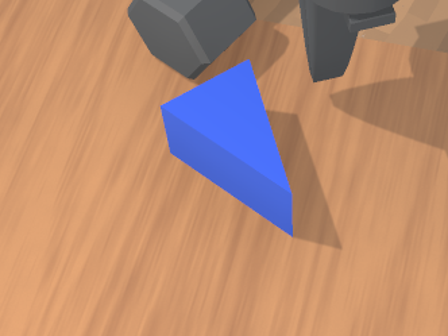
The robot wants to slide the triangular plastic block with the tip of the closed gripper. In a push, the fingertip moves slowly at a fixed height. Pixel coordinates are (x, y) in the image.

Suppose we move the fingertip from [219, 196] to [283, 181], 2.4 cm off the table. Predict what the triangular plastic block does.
It slides, and turns counterclockwise by about 30° (seen from above).

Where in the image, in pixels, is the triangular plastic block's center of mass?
[235, 141]

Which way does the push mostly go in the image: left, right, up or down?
right
